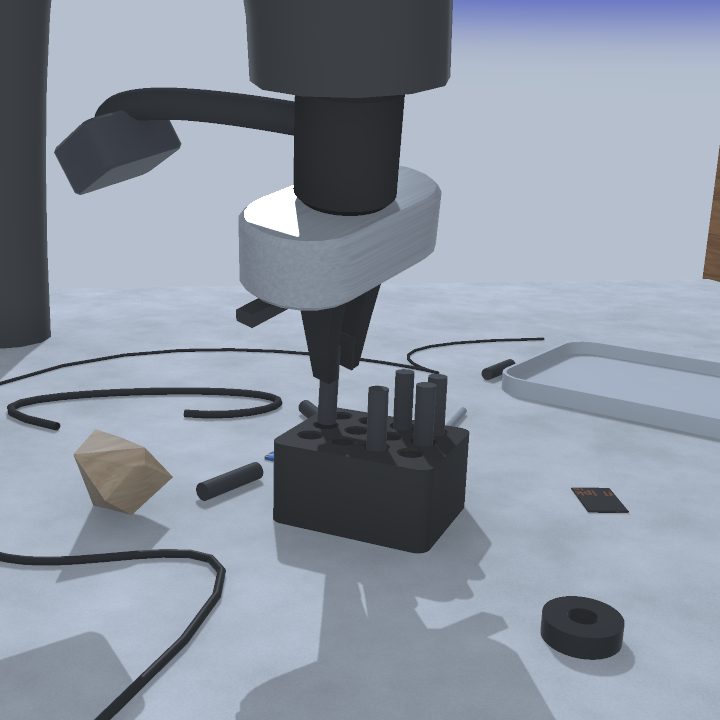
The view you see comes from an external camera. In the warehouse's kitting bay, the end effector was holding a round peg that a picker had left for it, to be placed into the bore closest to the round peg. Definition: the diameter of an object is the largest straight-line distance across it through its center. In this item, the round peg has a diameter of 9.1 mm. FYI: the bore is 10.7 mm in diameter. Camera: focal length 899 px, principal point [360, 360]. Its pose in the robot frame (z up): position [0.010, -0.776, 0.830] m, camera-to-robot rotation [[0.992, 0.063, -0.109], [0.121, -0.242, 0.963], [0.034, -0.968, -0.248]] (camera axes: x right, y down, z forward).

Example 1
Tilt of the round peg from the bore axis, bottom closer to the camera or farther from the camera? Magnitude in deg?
closer, 0.6 degrees

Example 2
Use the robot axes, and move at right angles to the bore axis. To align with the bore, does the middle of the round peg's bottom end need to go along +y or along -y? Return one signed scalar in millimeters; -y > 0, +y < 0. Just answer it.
3.4

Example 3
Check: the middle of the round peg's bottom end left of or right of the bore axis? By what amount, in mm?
right, 0.3 mm

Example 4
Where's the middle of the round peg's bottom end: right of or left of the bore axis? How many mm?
right, 0.3 mm

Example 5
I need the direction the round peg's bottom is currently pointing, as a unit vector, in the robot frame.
[-0.03, -0.02, -1.00]

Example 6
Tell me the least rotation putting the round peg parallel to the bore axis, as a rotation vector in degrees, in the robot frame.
[1, -2, 0]

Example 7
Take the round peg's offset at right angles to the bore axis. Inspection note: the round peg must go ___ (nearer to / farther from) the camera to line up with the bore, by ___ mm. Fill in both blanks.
Nearer to, 3.4 mm

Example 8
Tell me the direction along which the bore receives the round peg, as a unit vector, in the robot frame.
[0.00, 0.00, -1.00]

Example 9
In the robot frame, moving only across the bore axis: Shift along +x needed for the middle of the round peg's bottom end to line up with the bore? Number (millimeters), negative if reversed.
0.2

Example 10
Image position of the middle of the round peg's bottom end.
[326, 422]

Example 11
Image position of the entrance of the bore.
[325, 424]

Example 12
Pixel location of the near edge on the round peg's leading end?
[326, 425]

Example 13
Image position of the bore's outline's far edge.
[325, 421]

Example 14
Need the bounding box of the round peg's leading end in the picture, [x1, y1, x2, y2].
[317, 419, 335, 425]

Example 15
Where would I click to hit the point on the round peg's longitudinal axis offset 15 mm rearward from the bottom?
[328, 392]

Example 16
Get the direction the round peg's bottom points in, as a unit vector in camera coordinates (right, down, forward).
[-0.07, 0.97, 0.24]

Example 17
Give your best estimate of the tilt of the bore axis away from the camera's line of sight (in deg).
71.5 degrees

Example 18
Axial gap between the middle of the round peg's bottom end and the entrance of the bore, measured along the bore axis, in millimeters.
0.3 mm

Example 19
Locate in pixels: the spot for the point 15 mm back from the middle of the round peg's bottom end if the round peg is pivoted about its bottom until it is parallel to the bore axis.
[327, 392]

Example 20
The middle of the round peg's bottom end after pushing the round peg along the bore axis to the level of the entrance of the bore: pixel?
[326, 422]
